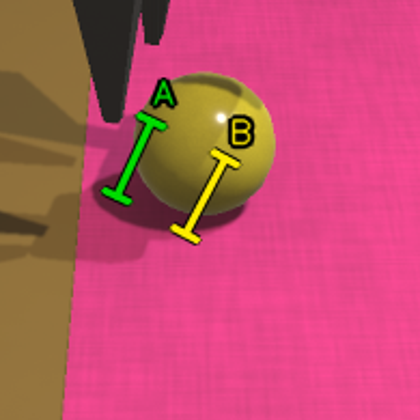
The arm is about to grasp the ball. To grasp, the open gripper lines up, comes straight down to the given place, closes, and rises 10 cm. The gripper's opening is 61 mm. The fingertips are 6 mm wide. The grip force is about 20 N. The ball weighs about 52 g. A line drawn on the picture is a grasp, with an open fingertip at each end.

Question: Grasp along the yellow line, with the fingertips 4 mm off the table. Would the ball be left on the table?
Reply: No
